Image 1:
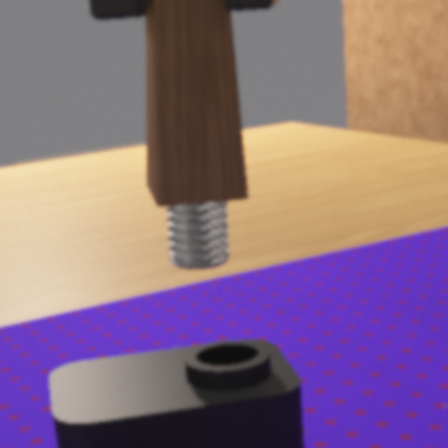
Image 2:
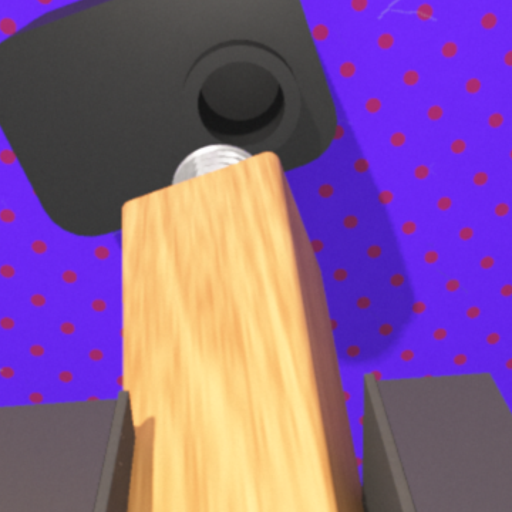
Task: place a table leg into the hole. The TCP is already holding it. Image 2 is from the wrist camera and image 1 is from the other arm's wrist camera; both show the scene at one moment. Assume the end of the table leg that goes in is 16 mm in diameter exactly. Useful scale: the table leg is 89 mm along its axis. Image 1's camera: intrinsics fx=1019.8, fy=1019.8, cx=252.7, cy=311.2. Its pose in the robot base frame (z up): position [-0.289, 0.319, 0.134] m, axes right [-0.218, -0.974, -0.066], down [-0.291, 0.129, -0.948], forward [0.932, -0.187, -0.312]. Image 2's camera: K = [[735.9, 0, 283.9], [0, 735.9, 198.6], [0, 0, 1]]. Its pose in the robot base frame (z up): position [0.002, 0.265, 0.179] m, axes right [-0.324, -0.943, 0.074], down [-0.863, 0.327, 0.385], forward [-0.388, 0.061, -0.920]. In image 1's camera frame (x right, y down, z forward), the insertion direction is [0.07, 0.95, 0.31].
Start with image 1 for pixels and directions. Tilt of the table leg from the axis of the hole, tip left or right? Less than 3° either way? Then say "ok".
ok
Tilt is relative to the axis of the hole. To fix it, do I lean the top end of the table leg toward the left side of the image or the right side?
Left side
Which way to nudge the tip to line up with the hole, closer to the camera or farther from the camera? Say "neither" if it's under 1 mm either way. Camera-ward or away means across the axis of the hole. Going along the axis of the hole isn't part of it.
Farther
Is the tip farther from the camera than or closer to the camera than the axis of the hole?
Closer
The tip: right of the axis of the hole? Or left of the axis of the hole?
Left
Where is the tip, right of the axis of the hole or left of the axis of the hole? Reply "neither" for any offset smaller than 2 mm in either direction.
Left
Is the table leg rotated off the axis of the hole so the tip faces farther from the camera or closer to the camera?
Farther
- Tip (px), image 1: (199, 259)
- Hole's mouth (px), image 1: (227, 354)
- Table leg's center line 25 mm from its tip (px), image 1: (194, 164)
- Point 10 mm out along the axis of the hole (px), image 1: (224, 319)
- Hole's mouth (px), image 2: (241, 104)
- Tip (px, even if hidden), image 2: (219, 187)
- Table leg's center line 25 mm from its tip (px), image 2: (228, 269)
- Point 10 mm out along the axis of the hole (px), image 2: (242, 119)
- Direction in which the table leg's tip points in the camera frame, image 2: [-0.12, -0.45, 0.88]
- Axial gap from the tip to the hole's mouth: 28 mm
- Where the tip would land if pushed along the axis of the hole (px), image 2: (220, 134)
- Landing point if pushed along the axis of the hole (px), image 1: (208, 363)
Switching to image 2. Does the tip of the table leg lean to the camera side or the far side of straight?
It leans to the camera side, by 5°.
